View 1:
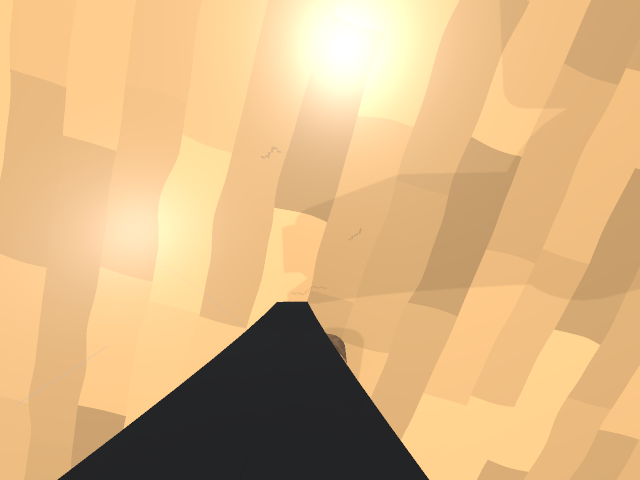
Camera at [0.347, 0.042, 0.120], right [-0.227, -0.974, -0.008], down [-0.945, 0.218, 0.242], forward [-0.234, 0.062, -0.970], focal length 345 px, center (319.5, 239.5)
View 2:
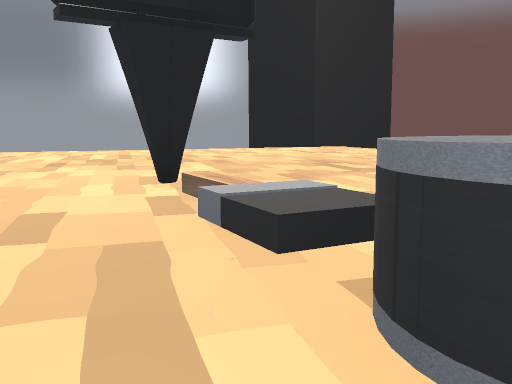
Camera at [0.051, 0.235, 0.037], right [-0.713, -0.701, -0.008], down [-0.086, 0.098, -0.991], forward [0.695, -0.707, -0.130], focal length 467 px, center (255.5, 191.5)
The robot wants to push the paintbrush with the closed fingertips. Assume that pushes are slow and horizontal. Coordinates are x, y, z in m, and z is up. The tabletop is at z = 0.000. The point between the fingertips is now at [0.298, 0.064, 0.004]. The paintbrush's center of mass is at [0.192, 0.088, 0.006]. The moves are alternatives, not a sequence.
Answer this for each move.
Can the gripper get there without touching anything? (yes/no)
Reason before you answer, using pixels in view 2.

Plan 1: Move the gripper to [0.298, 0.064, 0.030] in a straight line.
Path of the gripper's tip: [167, 182] to [166, 141]
Height above the table: 0.004 m to 0.030 m
Nothing is in the way.
Answer: yes

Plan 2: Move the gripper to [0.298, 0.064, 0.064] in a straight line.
Path of the gripper's tip: [167, 182] to [164, 86]
Height above the table: 0.004 m to 0.064 m
Nothing is in the way.
Answer: yes

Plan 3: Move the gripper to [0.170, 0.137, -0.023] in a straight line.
Path of the gripper's tip: [167, 182] to [210, 306]
Height above the table: 0.004 m to -0.023 m
After 0.013 m, a finger hits the paintbrush at [182, 172].
Answer: no
